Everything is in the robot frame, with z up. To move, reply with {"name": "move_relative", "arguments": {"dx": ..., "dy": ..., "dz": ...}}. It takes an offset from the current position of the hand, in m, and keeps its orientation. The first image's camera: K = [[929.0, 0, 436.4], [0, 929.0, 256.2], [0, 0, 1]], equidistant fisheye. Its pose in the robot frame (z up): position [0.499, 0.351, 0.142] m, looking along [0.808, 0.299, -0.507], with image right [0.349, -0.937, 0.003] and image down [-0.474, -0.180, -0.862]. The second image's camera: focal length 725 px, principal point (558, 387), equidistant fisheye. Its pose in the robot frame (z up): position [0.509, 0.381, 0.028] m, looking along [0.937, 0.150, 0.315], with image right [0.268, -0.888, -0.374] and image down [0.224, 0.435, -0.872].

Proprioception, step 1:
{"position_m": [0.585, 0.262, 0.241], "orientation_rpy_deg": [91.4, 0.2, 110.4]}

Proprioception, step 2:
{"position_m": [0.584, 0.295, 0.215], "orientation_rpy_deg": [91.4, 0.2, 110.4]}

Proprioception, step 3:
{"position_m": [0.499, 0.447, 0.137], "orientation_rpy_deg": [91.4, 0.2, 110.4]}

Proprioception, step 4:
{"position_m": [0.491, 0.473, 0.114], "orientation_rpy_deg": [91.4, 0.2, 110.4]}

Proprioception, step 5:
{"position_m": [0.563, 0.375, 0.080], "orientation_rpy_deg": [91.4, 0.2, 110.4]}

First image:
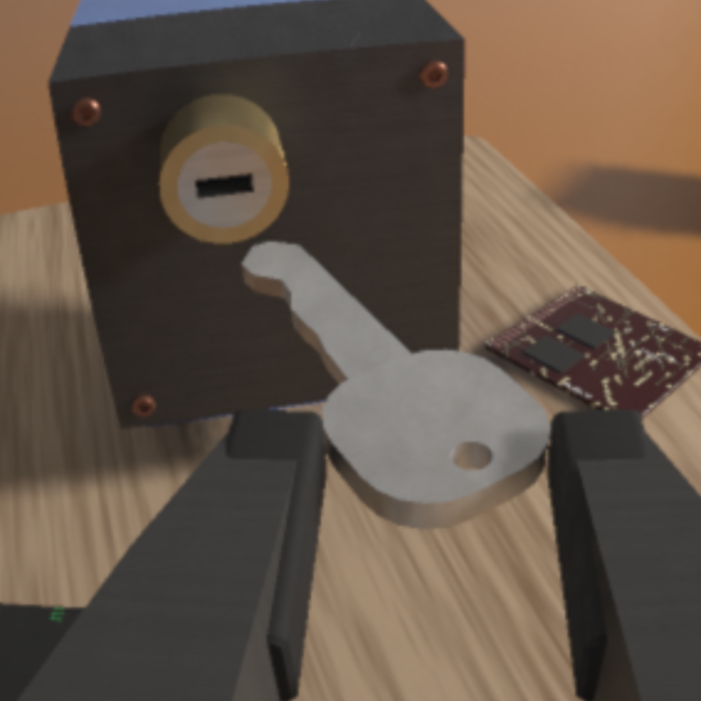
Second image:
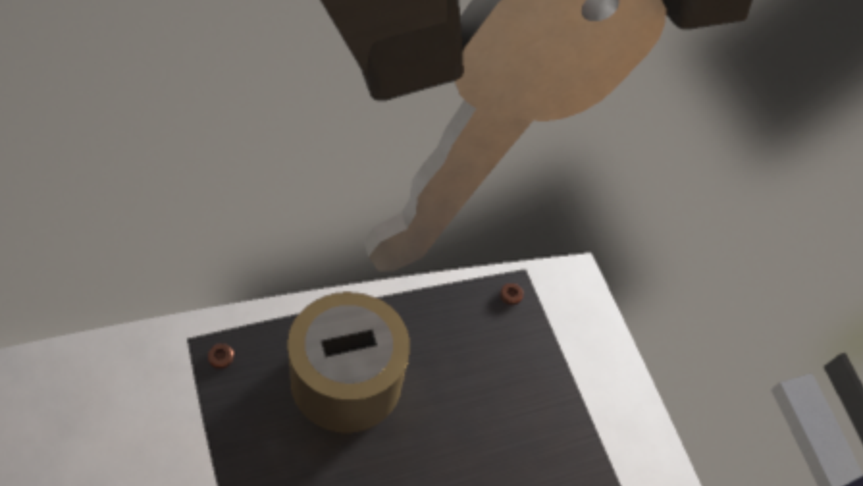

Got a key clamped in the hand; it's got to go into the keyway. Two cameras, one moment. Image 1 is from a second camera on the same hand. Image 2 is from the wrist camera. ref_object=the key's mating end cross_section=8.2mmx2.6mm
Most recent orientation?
[91.4, 0.2, 110.4]
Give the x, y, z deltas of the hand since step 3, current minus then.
[0.064, -0.072, -0.057]
